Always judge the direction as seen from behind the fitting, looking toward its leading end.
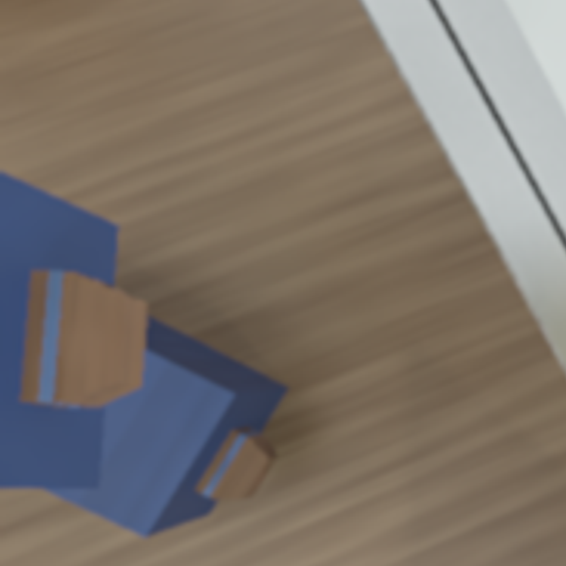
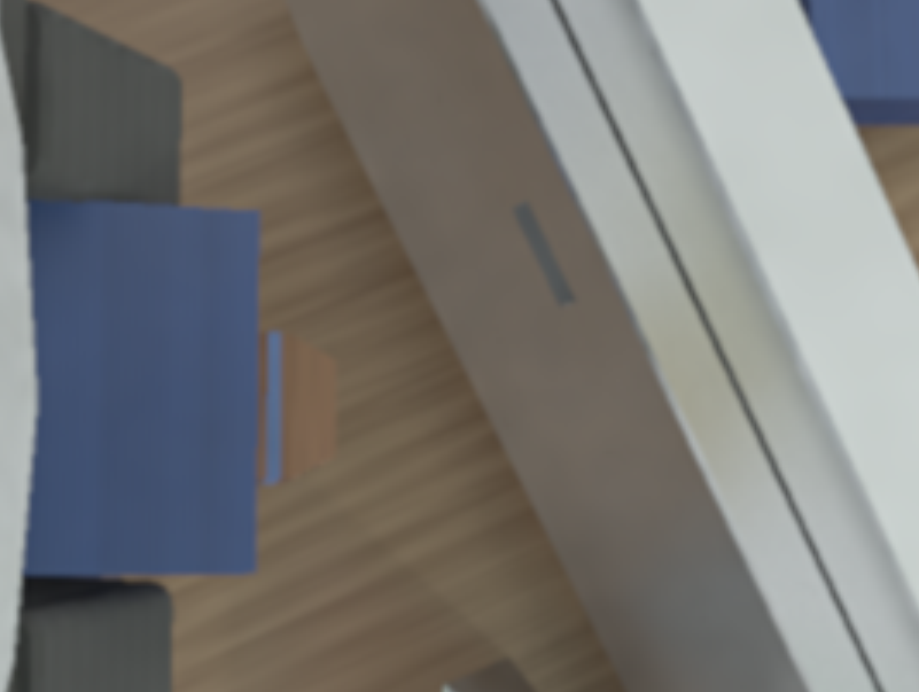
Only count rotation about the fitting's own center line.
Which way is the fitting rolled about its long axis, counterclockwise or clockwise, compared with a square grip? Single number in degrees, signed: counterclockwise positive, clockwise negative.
8

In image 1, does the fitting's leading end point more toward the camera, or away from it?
toward

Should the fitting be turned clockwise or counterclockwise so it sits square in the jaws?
clockwise
